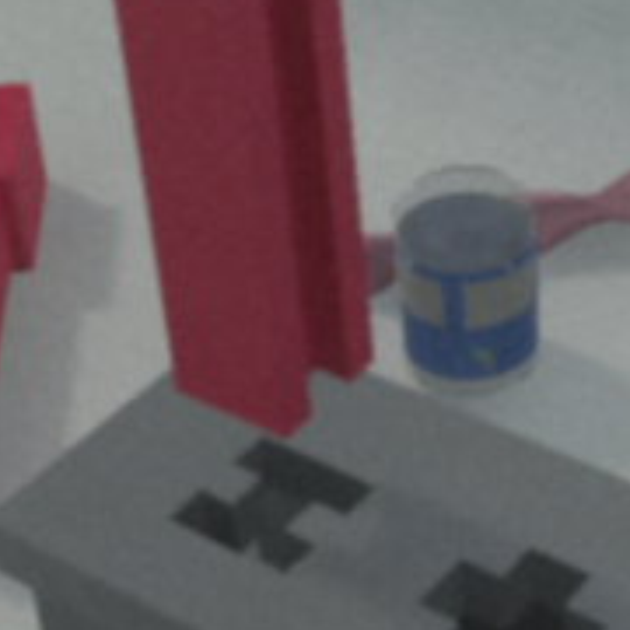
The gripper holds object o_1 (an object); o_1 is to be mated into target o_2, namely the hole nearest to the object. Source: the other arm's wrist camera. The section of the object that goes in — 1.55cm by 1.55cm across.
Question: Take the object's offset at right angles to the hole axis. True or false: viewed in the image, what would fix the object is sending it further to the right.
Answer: False
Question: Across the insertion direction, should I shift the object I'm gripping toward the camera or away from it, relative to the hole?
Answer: I should shift it toward the camera.
